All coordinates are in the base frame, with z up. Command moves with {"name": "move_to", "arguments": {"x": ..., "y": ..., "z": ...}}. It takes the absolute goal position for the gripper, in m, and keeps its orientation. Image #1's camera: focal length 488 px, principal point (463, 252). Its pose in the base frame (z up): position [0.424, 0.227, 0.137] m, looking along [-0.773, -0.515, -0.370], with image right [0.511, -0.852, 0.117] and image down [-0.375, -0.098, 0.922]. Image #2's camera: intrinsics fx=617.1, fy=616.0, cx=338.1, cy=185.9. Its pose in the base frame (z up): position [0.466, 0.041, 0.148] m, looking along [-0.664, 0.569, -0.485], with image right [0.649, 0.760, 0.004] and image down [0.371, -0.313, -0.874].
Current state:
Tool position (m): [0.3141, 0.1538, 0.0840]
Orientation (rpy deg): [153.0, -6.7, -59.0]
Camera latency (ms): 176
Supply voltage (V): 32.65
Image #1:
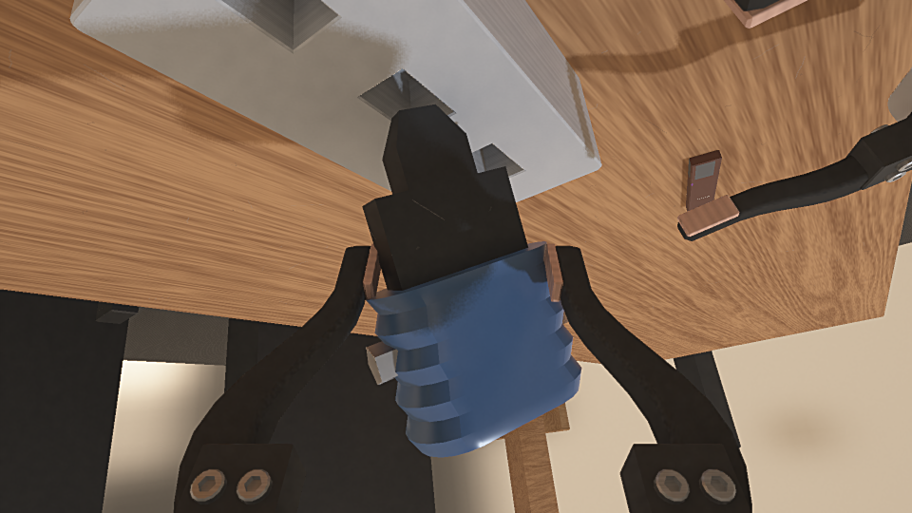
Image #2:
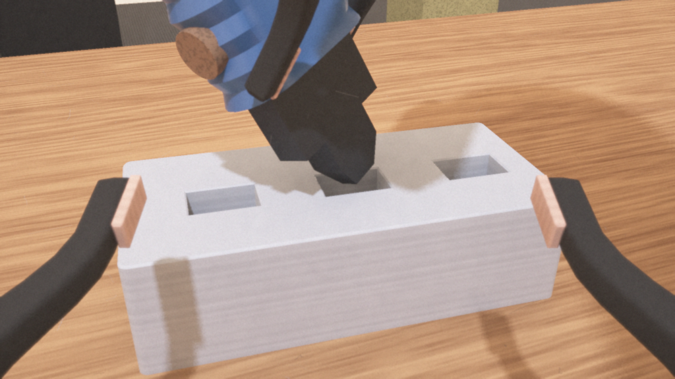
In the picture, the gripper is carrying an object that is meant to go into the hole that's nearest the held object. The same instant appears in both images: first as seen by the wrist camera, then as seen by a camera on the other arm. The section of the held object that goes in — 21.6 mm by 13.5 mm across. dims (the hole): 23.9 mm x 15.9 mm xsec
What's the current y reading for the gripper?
0.1538

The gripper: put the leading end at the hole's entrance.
{"name": "move_to", "arguments": {"x": 0.3114, "y": 0.1537, "z": 0.0799}}

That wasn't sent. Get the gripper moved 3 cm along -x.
{"name": "move_to", "arguments": {"x": 0.2841, "y": 0.1538, "z": 0.0840}}
